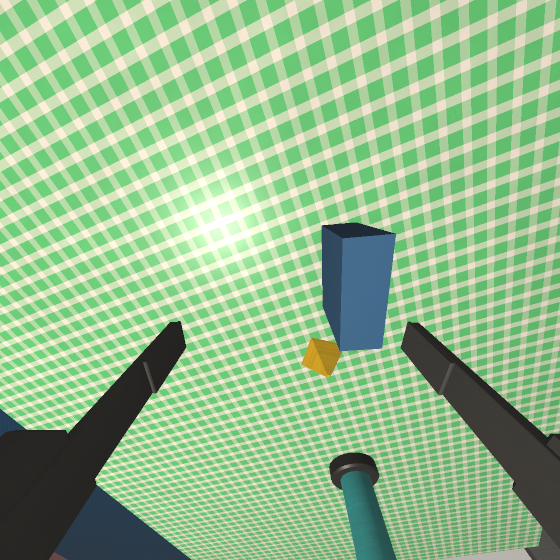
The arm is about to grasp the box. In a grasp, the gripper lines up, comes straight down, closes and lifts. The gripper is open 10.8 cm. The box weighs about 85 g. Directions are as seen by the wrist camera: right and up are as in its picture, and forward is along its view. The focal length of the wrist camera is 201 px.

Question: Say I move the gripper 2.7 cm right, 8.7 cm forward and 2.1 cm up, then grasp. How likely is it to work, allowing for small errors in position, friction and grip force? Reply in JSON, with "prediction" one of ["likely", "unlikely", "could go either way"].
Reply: {"prediction": "could go either way"}

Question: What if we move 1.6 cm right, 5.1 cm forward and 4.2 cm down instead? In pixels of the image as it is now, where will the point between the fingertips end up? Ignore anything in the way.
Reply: (310, 372)

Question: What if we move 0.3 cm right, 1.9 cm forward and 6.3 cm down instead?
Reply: (296, 432)

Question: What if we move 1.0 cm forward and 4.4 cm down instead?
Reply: (292, 410)

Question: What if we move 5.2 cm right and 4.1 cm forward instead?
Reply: (363, 318)

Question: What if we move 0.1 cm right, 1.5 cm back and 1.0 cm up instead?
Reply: (297, 321)

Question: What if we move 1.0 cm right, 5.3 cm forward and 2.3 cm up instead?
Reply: (302, 285)

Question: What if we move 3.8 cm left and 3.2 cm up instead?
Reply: (215, 269)

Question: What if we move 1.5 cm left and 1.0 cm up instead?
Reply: (262, 313)
